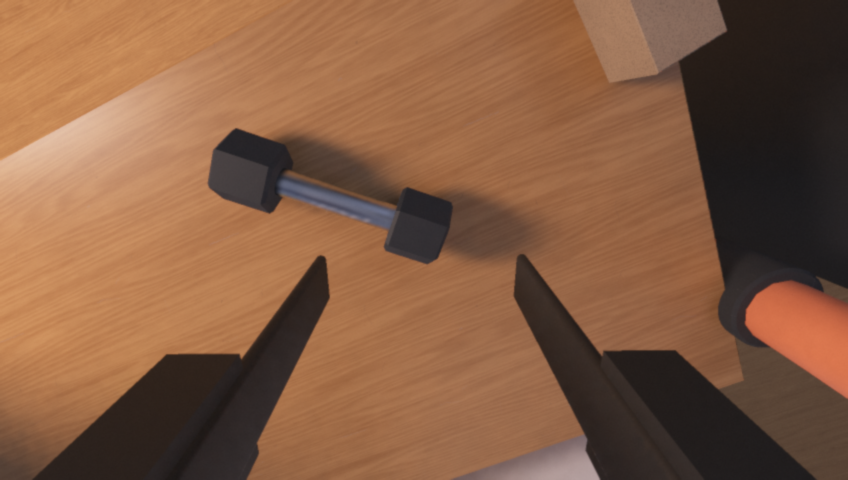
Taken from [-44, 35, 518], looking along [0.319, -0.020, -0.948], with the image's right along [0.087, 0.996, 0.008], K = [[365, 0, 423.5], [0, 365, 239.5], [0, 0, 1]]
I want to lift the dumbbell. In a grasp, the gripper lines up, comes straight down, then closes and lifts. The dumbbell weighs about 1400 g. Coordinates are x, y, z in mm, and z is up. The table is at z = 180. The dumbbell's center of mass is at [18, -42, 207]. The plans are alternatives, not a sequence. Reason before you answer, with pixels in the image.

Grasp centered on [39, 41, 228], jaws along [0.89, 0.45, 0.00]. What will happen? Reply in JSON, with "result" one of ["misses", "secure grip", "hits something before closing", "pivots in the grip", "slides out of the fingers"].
Open fingertips: [415, 187] and [456, 253]
Their height above the table: 48 mm
Way in: clear.
The fingers overlap it by 5 mm from their tips.
They meet a corner or a slope.
That's too steep for friction to hold.
Answer: {"result": "slides out of the fingers"}

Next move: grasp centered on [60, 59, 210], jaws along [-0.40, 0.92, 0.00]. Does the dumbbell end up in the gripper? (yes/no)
Open fingertips: [424, 253] and [491, 219]
Their height above the table: 30 mm
Way in: a finger hits the dumbbell at [419, 255].
Answer: no
